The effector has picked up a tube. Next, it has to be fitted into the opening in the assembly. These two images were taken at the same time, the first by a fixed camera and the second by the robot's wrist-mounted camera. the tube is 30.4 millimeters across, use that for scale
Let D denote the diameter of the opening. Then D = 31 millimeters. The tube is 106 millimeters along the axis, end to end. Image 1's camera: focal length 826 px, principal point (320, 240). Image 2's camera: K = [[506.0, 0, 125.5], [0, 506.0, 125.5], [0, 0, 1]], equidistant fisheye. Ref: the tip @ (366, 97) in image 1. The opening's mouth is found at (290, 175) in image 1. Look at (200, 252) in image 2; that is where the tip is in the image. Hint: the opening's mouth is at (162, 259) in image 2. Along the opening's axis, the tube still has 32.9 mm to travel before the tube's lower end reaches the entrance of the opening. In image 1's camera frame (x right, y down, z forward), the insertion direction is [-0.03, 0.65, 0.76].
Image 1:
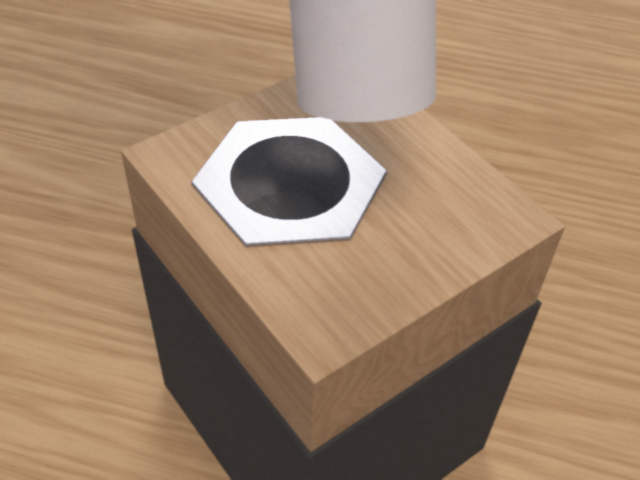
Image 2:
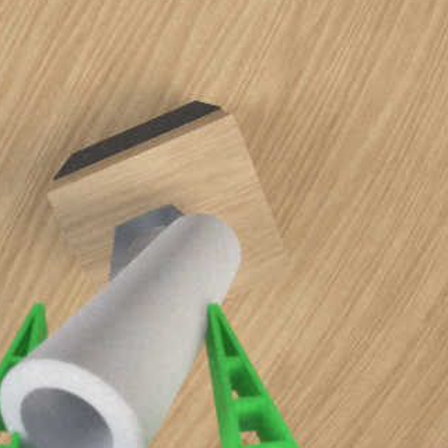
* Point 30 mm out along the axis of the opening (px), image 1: (290, 82)
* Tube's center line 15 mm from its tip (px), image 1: (363, 29)
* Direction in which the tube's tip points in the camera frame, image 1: [0.07, 0.87, 0.48]
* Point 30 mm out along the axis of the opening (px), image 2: (167, 286)
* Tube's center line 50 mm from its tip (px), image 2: (158, 310)
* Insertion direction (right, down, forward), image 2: [0.00, -0.08, 1.00]
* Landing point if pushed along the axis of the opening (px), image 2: (189, 227)
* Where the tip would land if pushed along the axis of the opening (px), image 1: (356, 199)
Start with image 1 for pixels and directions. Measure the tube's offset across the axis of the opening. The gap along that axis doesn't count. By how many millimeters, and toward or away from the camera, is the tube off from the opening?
7.3 mm toward the camera.
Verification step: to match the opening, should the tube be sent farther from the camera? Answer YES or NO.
YES
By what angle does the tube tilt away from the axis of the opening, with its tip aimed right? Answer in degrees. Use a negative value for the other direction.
6
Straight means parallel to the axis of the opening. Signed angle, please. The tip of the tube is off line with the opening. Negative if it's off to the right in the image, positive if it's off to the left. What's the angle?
-6°
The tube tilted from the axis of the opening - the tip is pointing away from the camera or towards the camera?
Towards
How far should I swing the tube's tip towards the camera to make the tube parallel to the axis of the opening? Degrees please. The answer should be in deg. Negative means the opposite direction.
-20
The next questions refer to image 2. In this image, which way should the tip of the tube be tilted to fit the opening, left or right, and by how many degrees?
Left, 21 degrees
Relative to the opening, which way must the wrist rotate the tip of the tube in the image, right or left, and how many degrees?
Left, 21 degrees
